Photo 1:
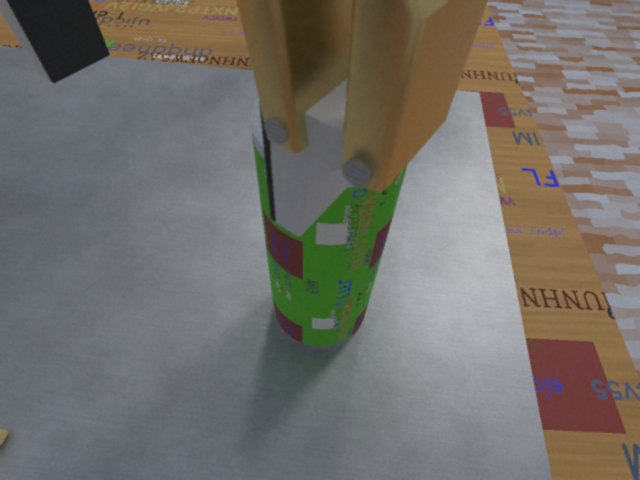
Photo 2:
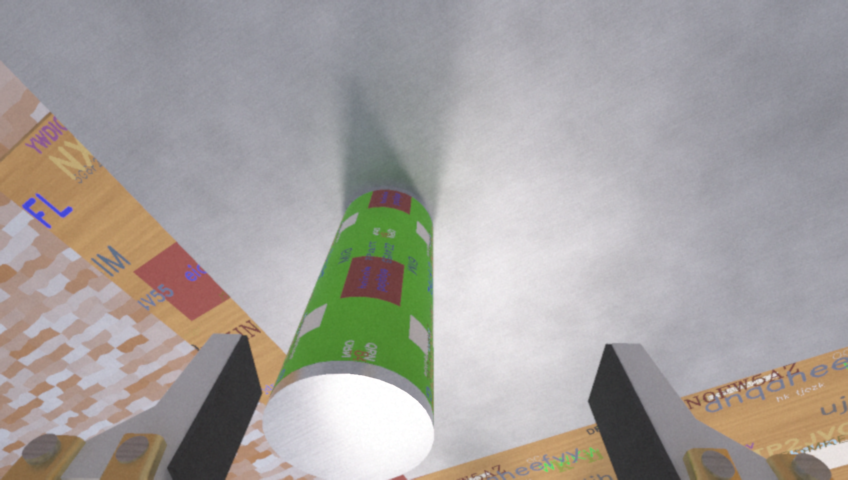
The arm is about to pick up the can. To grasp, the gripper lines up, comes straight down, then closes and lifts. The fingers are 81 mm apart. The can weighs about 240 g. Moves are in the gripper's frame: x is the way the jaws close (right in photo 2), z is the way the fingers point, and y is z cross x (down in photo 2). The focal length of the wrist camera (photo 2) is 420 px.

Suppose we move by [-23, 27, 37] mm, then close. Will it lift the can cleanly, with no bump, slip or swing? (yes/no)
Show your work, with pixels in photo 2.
Open fingertips: [245, 336] and [477, 342]
Their height above the table: 107 mm
Way in: clear.
The fingers overlap it by 27 mm from their tips.
Width at the pads: 51 mm
Once gripped, the pads press on it about 10° from head-on.
Weight: about 240 g
Center of mass: [374, 299], 14 mm horizontally from the middle of where it's gripped
The pads can hold that.
Answer: yes
